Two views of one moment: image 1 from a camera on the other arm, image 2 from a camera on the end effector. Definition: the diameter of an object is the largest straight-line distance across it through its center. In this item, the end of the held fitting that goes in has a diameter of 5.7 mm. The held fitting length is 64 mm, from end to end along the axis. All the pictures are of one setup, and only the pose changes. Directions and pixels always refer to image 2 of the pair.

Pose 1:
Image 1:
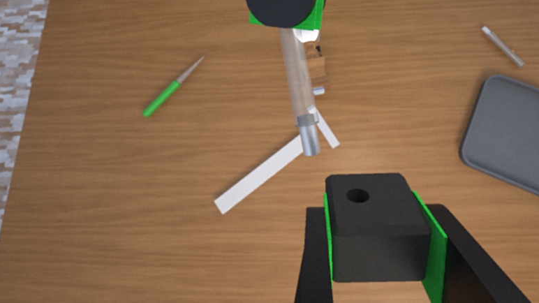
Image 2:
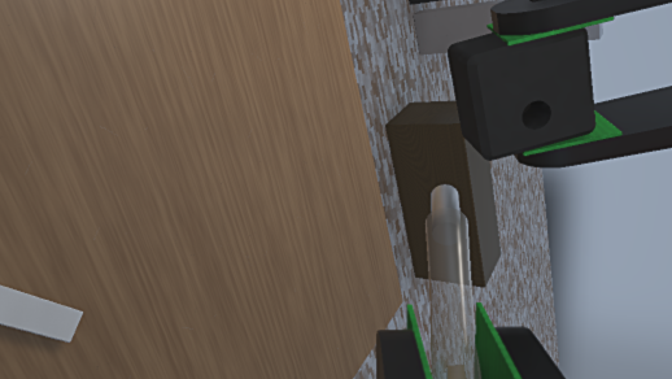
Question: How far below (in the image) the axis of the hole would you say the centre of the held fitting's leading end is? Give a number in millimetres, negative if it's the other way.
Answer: +17.1
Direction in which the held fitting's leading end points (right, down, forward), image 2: [0.14, -0.53, 0.83]
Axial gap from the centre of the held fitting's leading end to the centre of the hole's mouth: 0.9 mm

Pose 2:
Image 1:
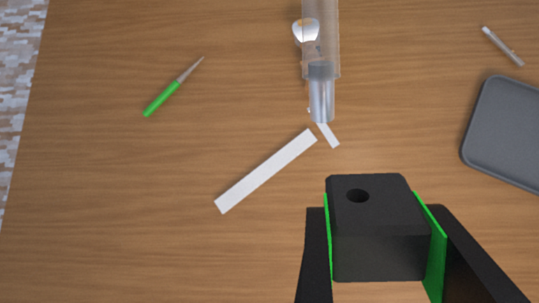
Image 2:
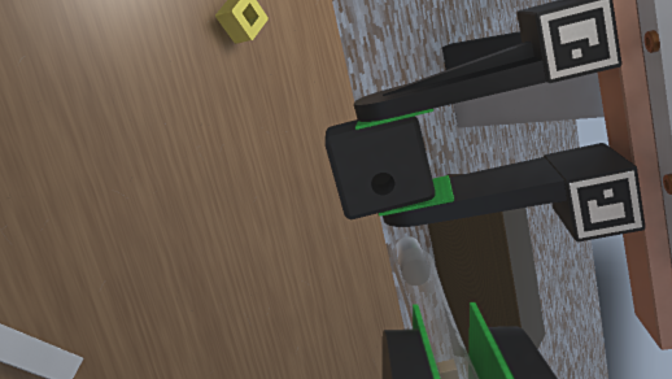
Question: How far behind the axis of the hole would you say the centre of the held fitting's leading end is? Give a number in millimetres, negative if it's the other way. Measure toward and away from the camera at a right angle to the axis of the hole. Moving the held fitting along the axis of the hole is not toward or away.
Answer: +9.1
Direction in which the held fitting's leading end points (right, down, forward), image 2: [0.01, -0.24, 0.97]
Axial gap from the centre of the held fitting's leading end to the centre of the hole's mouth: 23.0 mm
